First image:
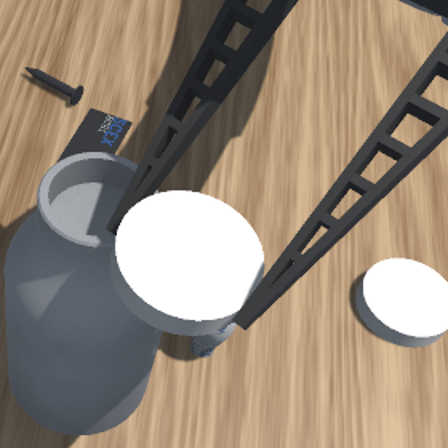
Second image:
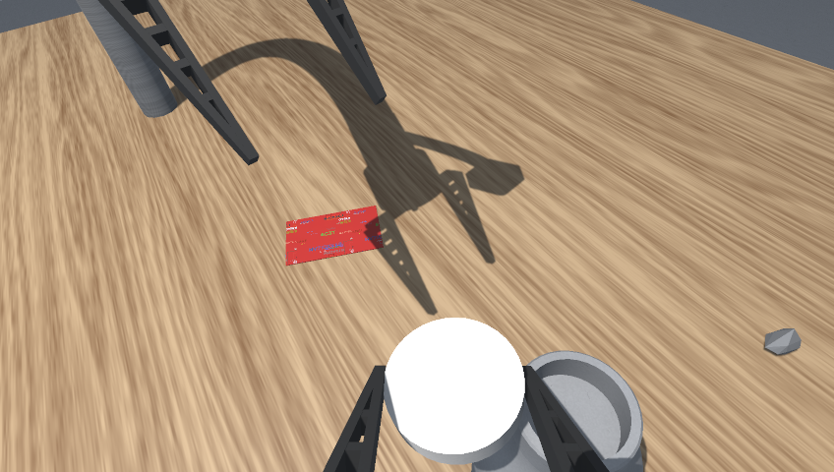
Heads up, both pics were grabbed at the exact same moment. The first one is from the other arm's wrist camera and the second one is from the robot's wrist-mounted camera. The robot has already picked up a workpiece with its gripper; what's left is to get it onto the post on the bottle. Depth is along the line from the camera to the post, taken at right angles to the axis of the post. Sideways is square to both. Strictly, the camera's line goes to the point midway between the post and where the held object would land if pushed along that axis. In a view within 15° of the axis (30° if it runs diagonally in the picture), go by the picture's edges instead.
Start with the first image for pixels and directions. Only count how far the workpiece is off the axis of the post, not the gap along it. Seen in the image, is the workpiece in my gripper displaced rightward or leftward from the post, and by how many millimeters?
Rightward, 32.8 mm

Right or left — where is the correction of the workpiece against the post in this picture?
Left

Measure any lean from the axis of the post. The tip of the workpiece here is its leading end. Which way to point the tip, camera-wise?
Toward the camera.

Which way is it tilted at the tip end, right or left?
left

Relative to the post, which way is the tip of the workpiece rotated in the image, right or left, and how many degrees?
Left, 5 degrees

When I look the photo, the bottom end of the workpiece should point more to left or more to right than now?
right

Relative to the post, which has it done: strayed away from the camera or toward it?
toward

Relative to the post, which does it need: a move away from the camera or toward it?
away
